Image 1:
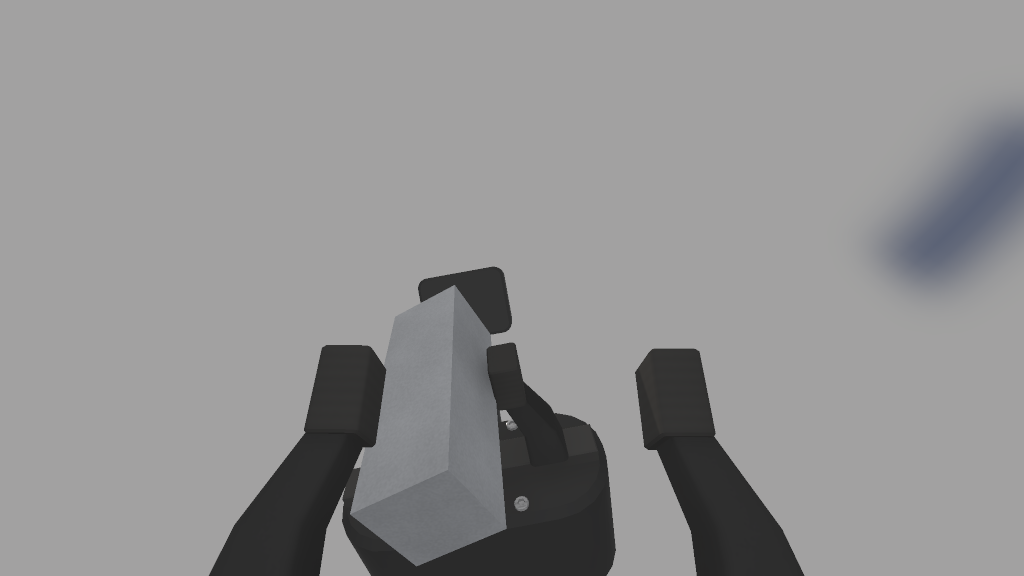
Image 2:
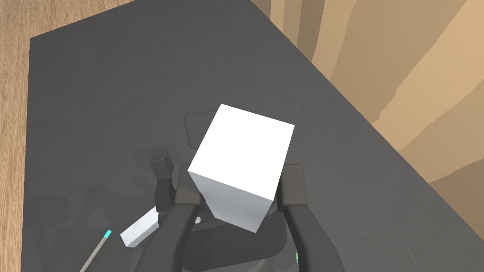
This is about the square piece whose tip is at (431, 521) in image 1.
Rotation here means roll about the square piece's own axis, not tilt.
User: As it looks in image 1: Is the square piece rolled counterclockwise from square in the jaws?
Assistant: Yes
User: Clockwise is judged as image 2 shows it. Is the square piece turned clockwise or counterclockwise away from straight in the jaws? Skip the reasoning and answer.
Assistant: Clockwise
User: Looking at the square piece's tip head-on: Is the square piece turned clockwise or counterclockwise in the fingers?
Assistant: Counterclockwise
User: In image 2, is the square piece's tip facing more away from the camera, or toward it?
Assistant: Away
